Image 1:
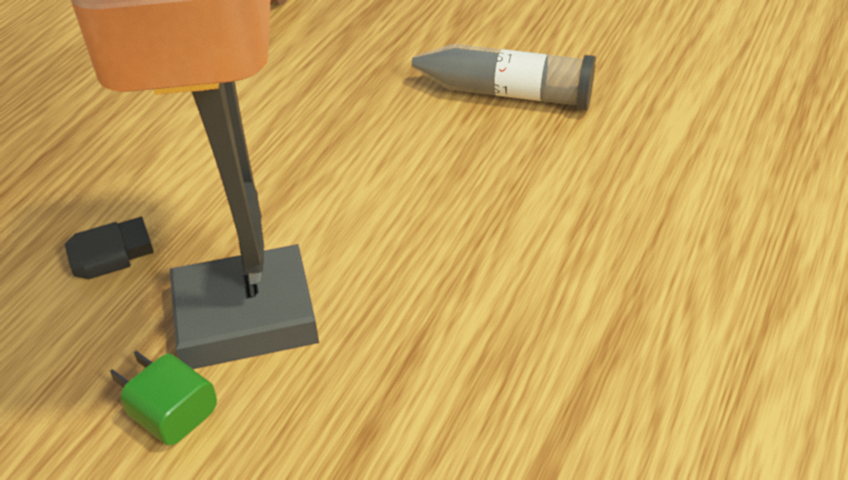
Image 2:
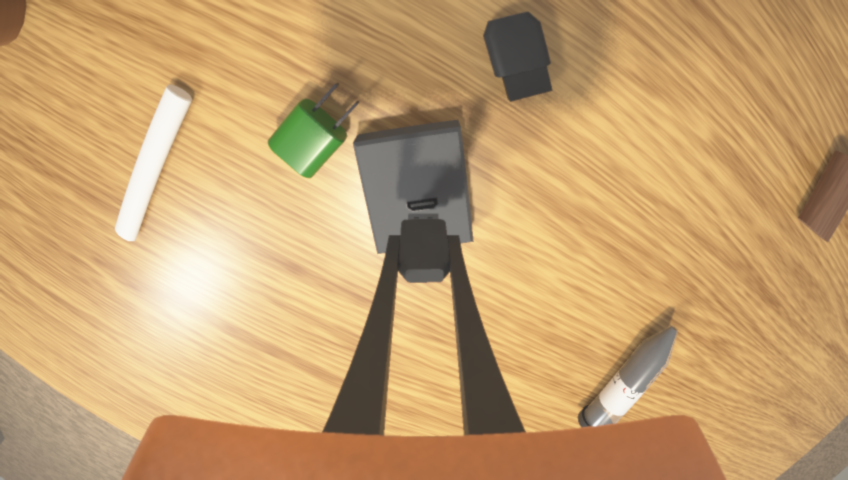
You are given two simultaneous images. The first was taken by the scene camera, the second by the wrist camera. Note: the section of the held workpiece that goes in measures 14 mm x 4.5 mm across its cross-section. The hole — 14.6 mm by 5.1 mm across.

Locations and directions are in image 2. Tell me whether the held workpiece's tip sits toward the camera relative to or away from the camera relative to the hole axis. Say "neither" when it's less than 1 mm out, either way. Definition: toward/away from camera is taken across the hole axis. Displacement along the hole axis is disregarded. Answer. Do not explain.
Away

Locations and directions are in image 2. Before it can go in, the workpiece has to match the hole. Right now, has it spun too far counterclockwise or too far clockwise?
clockwise

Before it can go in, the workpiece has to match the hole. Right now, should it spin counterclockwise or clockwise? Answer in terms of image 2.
counterclockwise

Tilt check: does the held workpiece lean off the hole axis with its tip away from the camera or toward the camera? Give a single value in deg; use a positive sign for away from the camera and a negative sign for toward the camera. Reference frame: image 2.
-3

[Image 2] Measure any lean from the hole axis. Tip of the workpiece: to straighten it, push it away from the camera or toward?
Away

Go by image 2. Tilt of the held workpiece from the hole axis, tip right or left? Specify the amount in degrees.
1° left
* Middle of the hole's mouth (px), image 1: [250, 285]
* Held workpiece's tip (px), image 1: [255, 272]
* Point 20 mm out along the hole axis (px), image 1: [243, 253]
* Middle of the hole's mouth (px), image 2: [422, 204]
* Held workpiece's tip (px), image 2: [423, 217]
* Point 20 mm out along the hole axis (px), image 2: [422, 223]
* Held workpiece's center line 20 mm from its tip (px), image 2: [423, 240]
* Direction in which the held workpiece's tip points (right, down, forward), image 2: [-0.01, -0.53, 0.85]
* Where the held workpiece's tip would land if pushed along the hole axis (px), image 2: [423, 211]
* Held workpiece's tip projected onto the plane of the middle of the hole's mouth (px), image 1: [258, 284]
